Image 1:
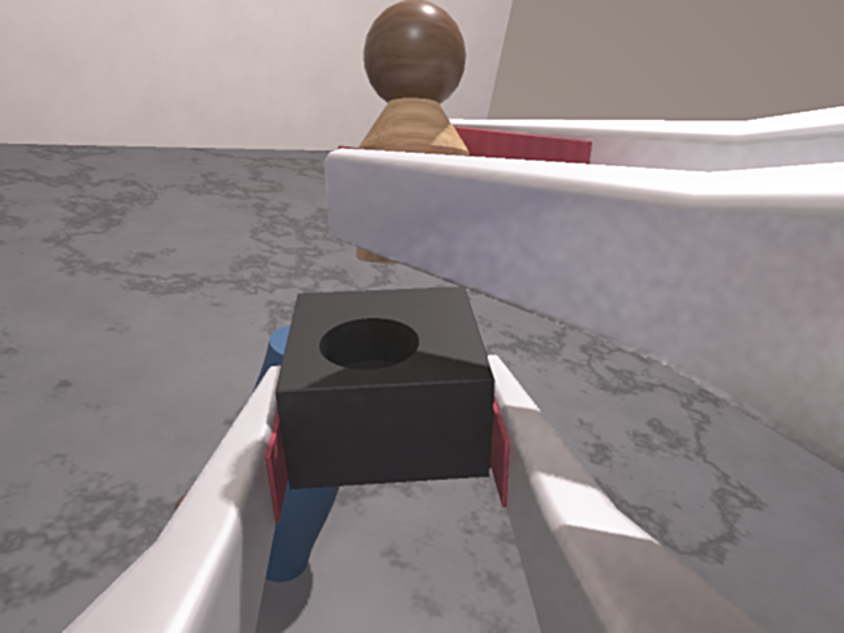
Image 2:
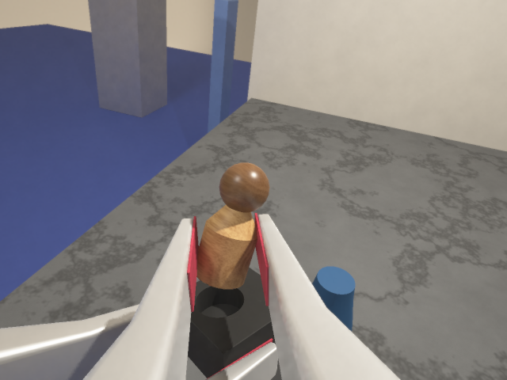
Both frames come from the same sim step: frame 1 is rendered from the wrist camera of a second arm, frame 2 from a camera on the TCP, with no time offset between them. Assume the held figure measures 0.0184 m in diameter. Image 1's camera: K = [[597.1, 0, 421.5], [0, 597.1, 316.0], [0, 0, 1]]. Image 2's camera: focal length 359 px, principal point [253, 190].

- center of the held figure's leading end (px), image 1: [410, 260]
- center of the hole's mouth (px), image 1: [369, 341]
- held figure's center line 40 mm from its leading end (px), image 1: [415, 8]
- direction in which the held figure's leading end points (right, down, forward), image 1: [-0.02, 0.99, 0.15]
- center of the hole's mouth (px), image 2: [219, 300]
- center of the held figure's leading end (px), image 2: [218, 275]
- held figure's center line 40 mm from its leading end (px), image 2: [250, 166]
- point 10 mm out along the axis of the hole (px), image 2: [218, 279]
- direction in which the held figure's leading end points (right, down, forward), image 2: [-0.28, 0.94, 0.21]
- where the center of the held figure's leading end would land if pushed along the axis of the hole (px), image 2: [221, 317]
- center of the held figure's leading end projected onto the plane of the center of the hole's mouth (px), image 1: [412, 354]
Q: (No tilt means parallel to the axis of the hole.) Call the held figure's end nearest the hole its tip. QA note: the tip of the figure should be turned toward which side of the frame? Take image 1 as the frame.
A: Right
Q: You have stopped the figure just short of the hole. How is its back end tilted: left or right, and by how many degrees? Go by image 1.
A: Right, 3°
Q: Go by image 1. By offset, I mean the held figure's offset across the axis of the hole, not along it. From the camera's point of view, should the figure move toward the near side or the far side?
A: Toward the far side.
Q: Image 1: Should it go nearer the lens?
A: No
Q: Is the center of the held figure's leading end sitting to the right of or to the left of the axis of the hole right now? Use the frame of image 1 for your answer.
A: right
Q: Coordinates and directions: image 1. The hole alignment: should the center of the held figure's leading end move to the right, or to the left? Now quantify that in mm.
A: left, 7.9 mm
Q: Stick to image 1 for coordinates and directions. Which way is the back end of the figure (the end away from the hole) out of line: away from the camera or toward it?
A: Away from the camera
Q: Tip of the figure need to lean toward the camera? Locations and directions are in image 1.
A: No
